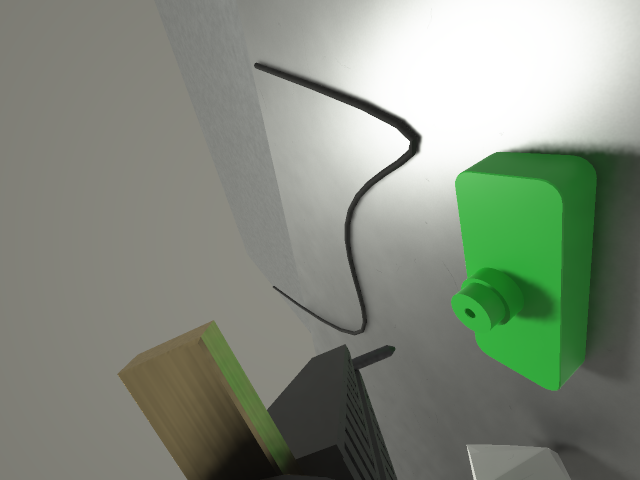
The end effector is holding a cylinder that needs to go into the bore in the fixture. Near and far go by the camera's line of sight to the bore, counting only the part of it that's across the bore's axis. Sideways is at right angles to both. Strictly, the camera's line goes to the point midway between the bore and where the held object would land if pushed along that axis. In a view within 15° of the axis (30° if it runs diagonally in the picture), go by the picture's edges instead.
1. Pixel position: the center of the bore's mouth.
(470,313)
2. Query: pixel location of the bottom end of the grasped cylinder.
(394,348)
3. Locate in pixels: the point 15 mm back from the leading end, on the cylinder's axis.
(359,362)
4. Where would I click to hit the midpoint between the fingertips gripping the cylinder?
(336,366)
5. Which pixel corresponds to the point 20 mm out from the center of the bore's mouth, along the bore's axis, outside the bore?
(436,341)
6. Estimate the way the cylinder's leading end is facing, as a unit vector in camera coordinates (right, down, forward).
[0.93, -0.30, 0.20]
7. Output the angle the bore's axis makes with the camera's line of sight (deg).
57°
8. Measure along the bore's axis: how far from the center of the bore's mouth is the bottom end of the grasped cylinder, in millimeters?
35.6 mm
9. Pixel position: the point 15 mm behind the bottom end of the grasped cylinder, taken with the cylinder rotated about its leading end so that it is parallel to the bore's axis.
(364,372)
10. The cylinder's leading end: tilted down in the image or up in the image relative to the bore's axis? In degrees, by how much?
down, 15°
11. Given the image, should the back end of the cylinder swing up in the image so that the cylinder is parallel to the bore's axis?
no
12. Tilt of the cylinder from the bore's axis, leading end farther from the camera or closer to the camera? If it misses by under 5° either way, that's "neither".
neither
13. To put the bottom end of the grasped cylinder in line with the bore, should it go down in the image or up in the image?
down
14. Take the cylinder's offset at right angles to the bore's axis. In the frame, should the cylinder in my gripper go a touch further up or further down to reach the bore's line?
down
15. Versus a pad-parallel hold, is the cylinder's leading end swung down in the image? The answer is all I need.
yes
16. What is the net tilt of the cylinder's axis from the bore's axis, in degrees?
15°
